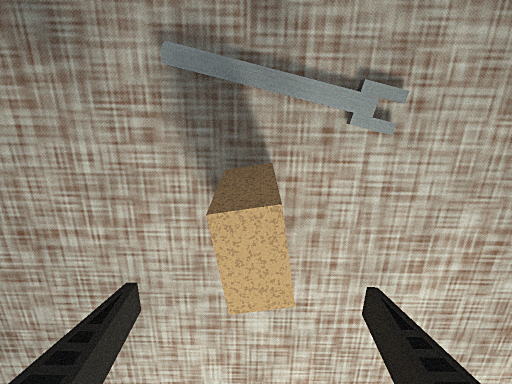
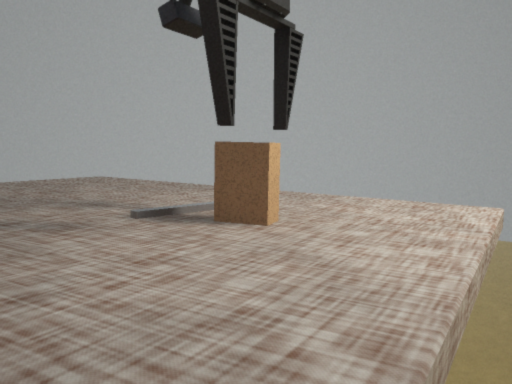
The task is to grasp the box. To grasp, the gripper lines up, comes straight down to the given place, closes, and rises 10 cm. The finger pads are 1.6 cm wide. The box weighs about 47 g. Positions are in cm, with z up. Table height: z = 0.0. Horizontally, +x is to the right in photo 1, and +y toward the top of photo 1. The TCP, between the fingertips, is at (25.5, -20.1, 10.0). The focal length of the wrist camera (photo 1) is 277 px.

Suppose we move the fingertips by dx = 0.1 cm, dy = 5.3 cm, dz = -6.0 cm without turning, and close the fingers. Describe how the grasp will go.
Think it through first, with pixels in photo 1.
Open fingertips: (168, 158) and (341, 162)
Their height above the table: 4.0 cm
Way in: clear.
Between the pads: nothing. They close 0.3 cm to the side of it.
Answer: The fingers miss it, and close on air.
